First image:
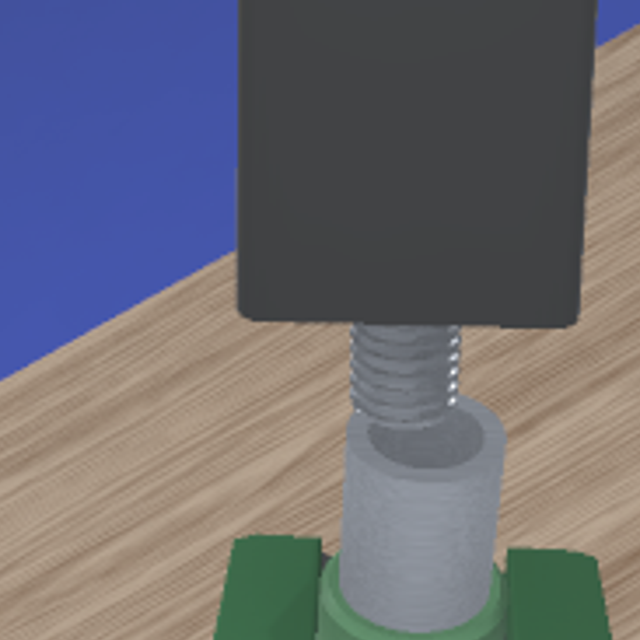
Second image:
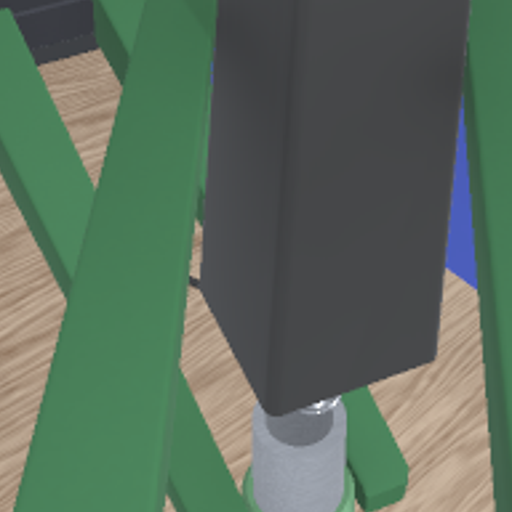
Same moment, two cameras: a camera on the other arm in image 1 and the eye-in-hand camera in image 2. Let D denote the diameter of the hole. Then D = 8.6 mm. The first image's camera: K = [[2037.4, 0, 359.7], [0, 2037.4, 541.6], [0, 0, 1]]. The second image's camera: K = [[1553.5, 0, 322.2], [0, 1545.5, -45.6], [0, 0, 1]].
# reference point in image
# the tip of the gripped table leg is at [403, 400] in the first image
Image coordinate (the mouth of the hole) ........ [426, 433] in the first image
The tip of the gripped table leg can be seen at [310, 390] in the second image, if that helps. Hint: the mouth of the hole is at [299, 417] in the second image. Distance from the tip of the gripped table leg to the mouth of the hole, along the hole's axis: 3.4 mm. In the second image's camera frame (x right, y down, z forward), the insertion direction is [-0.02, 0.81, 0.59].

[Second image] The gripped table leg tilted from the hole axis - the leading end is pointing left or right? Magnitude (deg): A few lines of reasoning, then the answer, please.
Leading end at [310, 390]
50 mm back along its center line: [334, 87]
If it were straight, that would be at [317, 86]
The difference has a component of 17.3 px right
At about 9.53 px/mm, that's 17.3 / 9.53 = 1.8 mm
Its tail end leans asin(1.8 / 50) = 2° that way, so its leading end points left
=> 2° left

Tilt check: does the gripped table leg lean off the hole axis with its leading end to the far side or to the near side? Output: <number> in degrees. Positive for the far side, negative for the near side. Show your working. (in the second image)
If it were straight, the gripped table leg would be seen about 38° from end-on
It's seen about 38° from end-on
Its tail end leans 38 - 38 = 0°
=> 0

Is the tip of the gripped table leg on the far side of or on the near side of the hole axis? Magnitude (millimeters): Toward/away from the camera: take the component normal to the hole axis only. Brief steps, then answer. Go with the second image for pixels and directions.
The second image: leading end at [310, 390], hole at [299, 417]
The first image: leading end at [403, 400], hole at [426, 433]
Let g be the gap along the axis, d the offset away from the second image's camera, and s the offset to the right in the second image
s ≈ 1.3 mm
In the second image it looks 3.3 mm out along the axis: 0.6 g + 0.8 d = 3.3
In the first image it looks 2.2 mm out along the axis: 0.81 g - 0.54 d + 0.23 s = 2.2
Solving: g = 3.4 mm, d = 1.6 mm
=> 1.6 mm to the far side

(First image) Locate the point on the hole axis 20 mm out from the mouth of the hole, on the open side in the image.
[445, 193]

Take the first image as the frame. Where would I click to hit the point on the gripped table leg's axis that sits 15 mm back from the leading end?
[409, 216]

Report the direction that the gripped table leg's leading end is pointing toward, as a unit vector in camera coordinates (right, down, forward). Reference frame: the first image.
[-0.01, 0.79, 0.62]

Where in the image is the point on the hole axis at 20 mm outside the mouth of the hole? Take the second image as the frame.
[301, 310]

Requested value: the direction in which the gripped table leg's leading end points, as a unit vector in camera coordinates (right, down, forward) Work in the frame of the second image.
[-0.06, 0.80, 0.59]

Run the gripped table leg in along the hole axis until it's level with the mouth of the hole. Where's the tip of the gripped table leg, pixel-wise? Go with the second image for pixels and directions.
[309, 407]

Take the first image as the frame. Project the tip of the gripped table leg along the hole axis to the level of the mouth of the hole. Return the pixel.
[401, 439]

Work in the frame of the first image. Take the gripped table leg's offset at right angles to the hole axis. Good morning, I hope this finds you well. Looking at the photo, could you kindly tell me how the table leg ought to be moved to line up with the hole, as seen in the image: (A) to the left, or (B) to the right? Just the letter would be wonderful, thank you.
B
